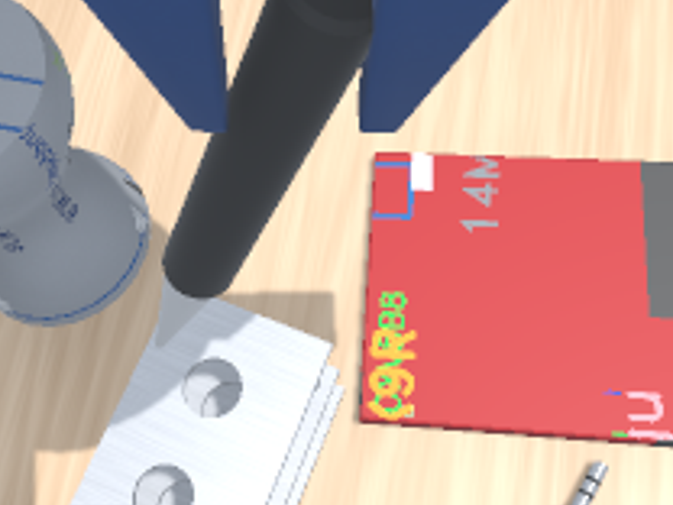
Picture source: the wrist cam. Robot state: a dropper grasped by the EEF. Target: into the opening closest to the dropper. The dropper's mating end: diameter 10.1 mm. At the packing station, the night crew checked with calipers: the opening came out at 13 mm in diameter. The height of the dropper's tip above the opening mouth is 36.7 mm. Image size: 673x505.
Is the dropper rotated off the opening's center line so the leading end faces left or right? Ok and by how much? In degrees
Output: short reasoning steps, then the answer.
Leading end at (160,343)
50 mm back along its center line: (210,241)
If it were straight, that would be at (84,249)
The difference has a component of 120.4 px right
At about 6.76 px/mm, that's 120.4 / 6.76 = 17.8 mm
Its top leans asin(17.8 / 50) = 21° that way, so its leading end points left
=> Left, 21°

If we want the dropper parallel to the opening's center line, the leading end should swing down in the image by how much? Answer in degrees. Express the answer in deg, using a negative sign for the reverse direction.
-2

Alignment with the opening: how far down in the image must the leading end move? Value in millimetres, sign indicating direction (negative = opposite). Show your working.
Leading end at (160,343), opening at (212,387)
Gap along the axis ≈ 36.7 mm
Pushed straight in, it lands at (197,388)
Its miss has a component of 0.4 px down in the image
Scale that way ≈ 4.65 px/mm
Offset = 0.4 / 4.65 = 0.1 mm
=> -0.1

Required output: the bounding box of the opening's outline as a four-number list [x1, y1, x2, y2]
[182, 357, 242, 418]

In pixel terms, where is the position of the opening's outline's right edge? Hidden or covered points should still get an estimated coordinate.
(242,386)

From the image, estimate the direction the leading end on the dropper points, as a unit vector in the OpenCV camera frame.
[-0.22, 0.47, 0.86]

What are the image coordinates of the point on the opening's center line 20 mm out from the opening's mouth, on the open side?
(194,364)
